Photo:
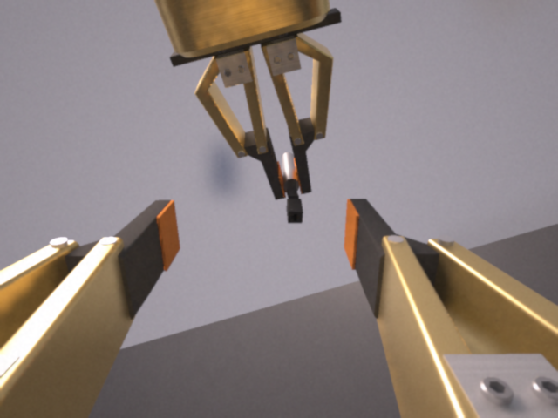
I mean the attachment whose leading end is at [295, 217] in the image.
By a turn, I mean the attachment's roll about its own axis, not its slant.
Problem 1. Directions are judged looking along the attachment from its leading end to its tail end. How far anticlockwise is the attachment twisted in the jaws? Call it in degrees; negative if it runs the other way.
-15.5
